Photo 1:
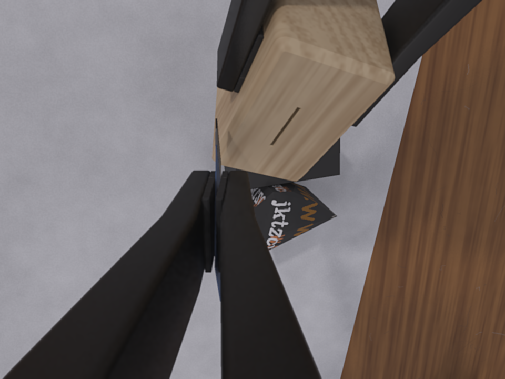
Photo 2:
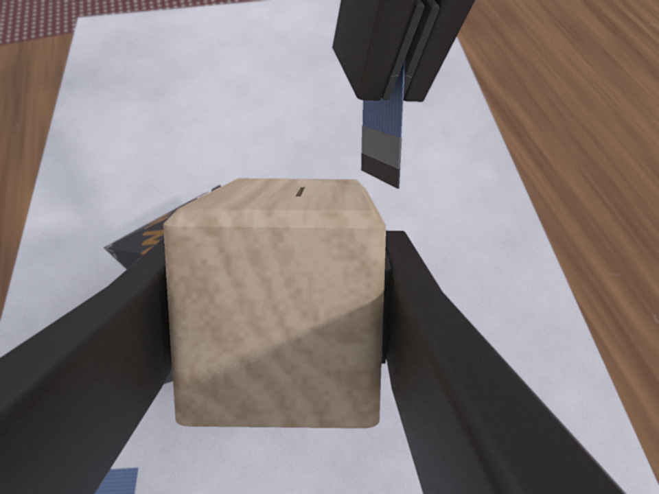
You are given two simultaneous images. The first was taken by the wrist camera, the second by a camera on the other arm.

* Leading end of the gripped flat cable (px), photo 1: [218, 141]
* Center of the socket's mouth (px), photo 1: [284, 128]
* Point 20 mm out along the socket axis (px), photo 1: [286, 190]
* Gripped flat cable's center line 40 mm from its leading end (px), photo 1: [218, 266]
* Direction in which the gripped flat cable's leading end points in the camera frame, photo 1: [-0.05, -0.78, 0.62]
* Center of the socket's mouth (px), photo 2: [300, 190]
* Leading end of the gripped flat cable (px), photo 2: [378, 178]
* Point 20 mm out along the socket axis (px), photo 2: [299, 81]
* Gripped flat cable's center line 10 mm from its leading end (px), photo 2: [380, 131]
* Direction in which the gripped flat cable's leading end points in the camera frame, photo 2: [0.00, 0.94, 0.35]
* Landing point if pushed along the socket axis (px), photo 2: [378, 185]
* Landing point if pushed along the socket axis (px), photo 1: [218, 137]
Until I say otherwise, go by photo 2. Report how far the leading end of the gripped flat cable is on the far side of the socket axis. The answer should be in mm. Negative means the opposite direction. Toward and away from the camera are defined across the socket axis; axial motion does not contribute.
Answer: 11.2
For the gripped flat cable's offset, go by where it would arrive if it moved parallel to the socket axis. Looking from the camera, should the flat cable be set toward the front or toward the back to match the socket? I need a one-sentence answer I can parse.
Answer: It should be set toward the front.
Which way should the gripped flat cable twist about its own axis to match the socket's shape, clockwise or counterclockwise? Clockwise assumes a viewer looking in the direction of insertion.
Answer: Clockwise
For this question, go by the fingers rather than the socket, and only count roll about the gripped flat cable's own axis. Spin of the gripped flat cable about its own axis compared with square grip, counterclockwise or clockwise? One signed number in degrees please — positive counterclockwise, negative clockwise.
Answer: 0
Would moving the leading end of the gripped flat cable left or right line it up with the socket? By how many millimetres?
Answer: Left, 15.7 mm
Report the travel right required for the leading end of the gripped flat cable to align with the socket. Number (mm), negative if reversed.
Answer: -15.7
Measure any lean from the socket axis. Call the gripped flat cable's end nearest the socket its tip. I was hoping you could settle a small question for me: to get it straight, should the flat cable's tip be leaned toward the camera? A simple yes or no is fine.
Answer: Yes
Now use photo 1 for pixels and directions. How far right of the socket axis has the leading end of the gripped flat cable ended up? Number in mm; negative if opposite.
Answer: -18.8
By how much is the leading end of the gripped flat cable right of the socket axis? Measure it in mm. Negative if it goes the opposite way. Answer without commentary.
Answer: -18.8
